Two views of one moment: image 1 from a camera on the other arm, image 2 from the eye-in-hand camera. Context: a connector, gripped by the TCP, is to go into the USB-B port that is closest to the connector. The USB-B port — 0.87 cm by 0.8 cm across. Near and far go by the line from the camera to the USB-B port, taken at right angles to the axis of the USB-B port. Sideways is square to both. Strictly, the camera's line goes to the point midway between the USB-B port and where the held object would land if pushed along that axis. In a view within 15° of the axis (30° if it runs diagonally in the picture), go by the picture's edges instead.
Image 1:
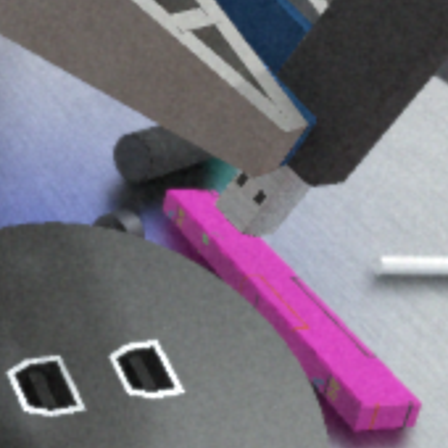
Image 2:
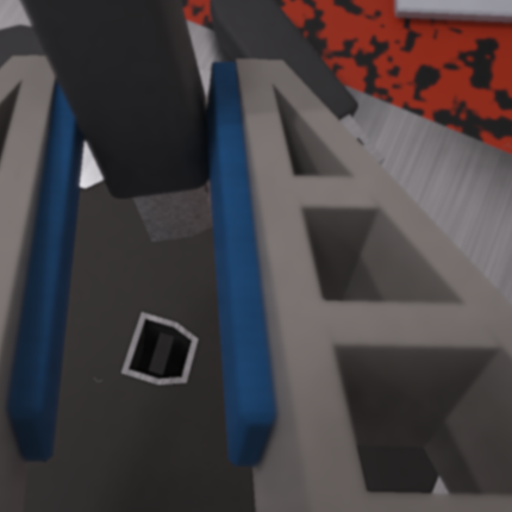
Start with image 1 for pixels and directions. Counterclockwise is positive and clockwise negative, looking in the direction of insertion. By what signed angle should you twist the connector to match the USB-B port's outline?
-16°

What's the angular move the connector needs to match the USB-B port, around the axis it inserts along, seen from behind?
16 degrees clockwise

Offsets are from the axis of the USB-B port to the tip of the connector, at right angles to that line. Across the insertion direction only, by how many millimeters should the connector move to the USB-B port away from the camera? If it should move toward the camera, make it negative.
+0.9 mm

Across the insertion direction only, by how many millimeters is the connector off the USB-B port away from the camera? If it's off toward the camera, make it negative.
-0.9 mm

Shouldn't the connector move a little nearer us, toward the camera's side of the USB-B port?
No

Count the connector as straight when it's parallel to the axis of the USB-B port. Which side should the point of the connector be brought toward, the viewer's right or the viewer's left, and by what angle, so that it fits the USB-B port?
The viewer's right, 7°

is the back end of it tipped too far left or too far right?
right

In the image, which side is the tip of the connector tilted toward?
Left

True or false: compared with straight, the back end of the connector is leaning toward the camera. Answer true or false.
false

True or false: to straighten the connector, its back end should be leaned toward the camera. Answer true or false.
true

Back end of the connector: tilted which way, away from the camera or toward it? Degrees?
Away from the camera, 14°
